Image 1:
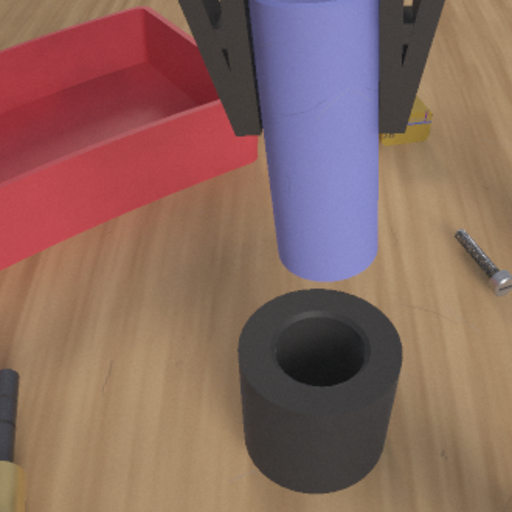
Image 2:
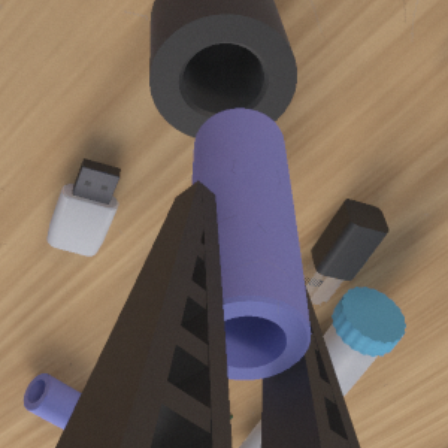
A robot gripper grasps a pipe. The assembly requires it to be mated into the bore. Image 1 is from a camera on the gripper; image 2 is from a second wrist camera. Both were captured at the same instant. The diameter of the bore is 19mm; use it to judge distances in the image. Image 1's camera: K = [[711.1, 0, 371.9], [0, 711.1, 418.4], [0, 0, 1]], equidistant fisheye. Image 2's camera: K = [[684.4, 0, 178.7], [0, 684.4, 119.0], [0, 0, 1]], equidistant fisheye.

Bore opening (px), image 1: (320, 347)
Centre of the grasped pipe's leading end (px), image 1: (327, 246)
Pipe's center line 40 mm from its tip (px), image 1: (316, 46)
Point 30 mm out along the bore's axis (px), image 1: (329, 238)
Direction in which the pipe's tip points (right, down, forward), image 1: [0.00, 0.56, 0.83]
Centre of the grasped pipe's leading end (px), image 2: (239, 148)
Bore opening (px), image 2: (224, 81)
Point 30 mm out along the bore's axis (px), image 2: (236, 161)
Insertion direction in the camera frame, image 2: [-0.03, -0.56, 0.83]
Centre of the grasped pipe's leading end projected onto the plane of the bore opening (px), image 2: (227, 78)
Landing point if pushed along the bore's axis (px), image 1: (320, 343)

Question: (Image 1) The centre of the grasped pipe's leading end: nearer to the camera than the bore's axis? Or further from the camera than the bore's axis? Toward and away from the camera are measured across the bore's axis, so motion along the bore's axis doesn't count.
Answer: Further

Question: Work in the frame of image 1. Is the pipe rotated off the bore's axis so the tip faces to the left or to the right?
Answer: Right

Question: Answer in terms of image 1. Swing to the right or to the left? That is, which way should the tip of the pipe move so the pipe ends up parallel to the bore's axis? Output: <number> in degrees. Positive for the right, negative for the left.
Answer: -6
